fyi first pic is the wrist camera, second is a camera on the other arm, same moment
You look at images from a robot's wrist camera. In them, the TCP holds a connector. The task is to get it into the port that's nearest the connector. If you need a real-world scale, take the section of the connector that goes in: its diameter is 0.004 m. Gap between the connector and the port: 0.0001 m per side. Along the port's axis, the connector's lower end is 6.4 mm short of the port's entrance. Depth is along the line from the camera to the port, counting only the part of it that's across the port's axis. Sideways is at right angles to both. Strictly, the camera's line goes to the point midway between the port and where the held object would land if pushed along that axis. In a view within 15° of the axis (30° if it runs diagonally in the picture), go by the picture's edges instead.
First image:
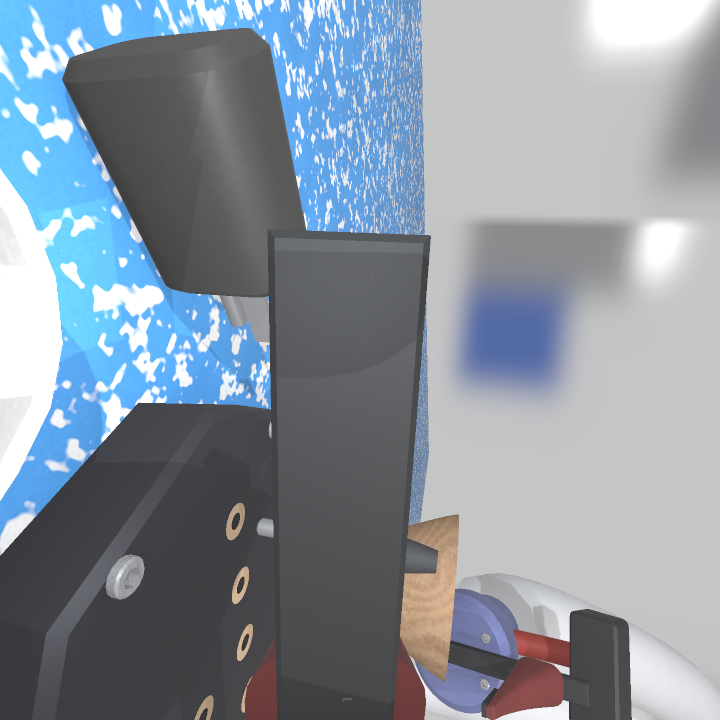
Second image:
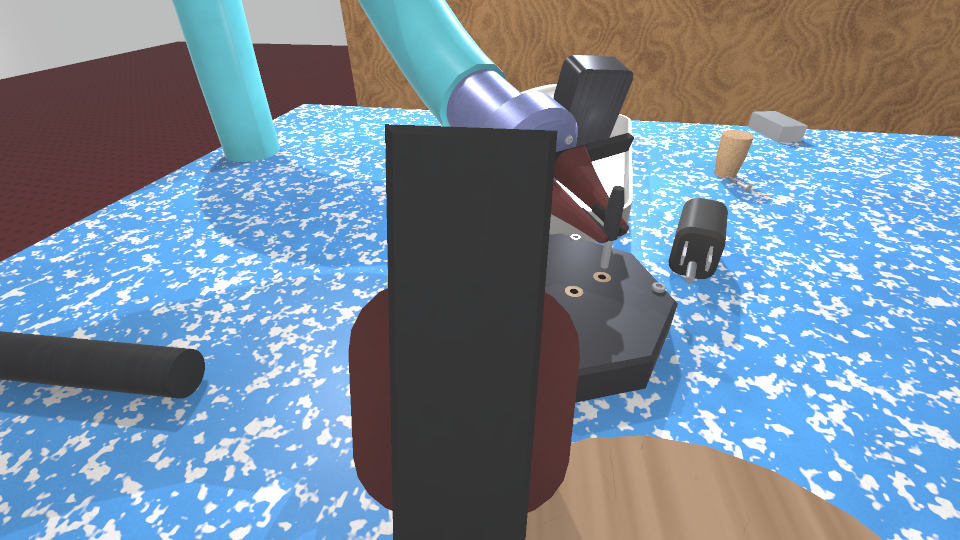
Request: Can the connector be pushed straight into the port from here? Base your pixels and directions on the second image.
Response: Yes. It's lined up and straight, so slide it straight in.
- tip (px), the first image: (259, 526)
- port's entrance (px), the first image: (235, 521)
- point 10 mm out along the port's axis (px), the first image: (272, 528)
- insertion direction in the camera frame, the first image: [-0.97, -0.10, 0.23]
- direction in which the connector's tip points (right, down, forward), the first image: [-0.97, -0.10, 0.23]
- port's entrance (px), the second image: (602, 277)
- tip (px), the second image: (603, 267)
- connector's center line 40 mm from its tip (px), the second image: (617, 195)
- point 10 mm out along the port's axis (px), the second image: (605, 261)
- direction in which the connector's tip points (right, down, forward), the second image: [0.01, 0.81, 0.58]
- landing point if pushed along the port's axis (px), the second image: (602, 277)
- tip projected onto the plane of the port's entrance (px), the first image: (235, 521)
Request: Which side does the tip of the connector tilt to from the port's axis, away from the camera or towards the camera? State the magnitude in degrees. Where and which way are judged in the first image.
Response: 0°
